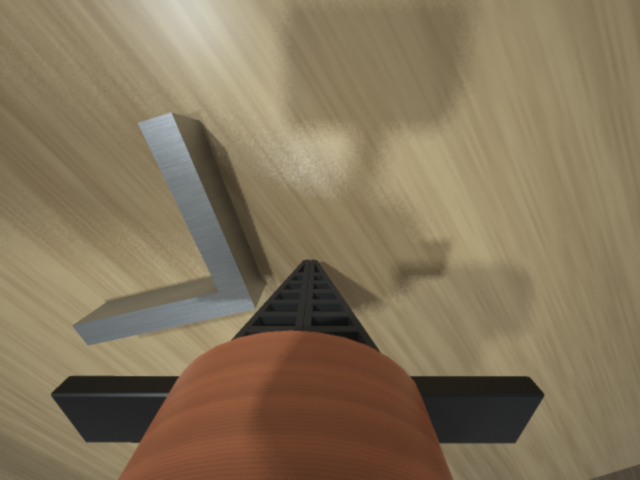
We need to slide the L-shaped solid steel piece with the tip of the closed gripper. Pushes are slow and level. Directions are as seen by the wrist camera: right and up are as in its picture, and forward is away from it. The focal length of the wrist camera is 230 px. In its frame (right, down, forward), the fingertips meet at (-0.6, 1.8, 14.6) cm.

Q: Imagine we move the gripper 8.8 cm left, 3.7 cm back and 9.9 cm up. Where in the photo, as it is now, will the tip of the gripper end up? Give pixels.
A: (120, 68)

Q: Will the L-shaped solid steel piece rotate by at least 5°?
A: Yes.

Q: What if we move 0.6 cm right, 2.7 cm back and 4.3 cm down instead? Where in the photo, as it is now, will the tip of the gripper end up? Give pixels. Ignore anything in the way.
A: (319, 357)

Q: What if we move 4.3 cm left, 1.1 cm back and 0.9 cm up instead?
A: (236, 255)
